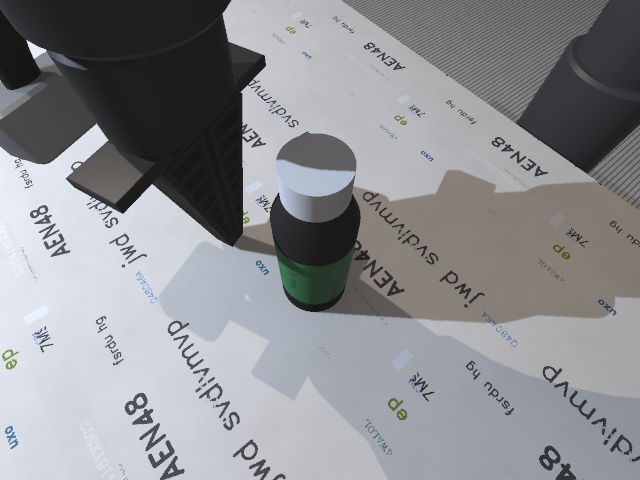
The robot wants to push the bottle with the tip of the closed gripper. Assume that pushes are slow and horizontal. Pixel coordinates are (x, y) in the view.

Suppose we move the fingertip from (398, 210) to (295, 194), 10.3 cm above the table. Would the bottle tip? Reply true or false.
true

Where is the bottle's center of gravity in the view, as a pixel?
(314, 244)
